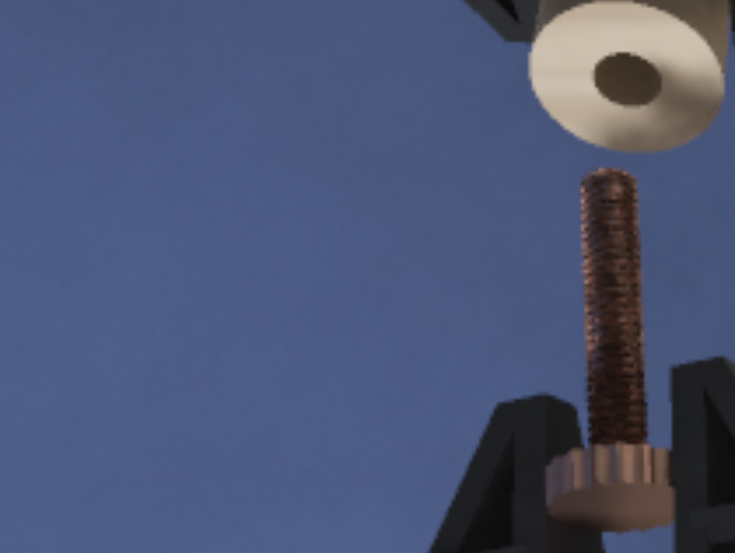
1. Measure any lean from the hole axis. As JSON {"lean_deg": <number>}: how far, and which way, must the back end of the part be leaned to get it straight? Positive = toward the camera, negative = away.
{"lean_deg": 15.7}

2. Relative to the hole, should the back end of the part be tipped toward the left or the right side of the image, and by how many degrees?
Toward the left side, 8.3 degrees

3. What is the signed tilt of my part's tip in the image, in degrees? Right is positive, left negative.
-8.3°

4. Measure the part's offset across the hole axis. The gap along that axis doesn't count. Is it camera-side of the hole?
No.

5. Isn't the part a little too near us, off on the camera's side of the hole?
No

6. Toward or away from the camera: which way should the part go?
Toward the camera
